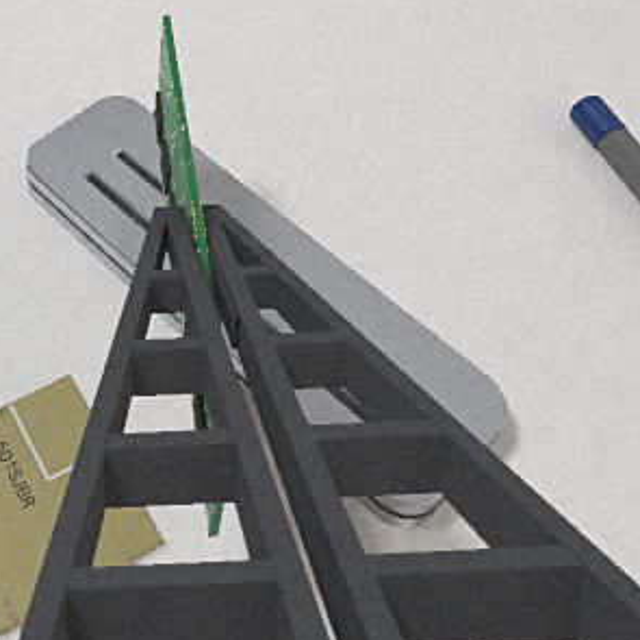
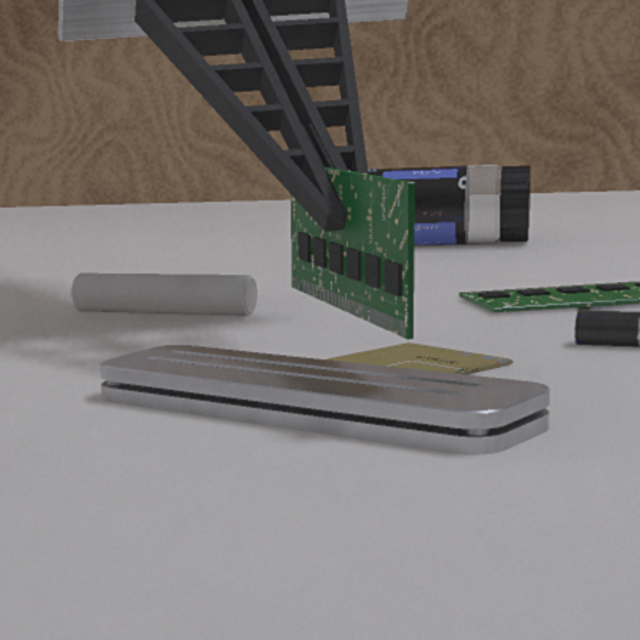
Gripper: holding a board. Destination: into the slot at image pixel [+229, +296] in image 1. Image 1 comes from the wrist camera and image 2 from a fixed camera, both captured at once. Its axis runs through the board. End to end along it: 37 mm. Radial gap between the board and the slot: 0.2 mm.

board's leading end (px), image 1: (181, 303)
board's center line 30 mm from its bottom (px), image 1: (191, 212)
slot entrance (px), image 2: (311, 366)
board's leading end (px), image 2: (345, 310)
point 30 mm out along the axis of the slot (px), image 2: (310, 253)
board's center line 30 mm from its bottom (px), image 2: (345, 198)
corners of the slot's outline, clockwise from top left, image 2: (175, 352), (180, 351), (471, 383), (467, 385)
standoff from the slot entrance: 13 mm
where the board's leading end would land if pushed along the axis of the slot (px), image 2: (346, 356)
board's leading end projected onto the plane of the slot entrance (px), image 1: (178, 336)
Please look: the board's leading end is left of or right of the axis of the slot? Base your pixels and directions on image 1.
left
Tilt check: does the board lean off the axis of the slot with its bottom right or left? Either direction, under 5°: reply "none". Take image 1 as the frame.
none
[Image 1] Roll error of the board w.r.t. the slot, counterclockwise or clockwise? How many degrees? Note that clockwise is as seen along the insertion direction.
clockwise, 39.0°
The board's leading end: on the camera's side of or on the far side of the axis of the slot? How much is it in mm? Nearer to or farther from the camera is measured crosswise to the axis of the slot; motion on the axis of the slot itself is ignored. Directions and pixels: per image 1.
camera's side, 12 mm
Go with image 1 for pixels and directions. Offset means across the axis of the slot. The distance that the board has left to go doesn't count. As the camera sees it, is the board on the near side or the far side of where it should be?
the near side
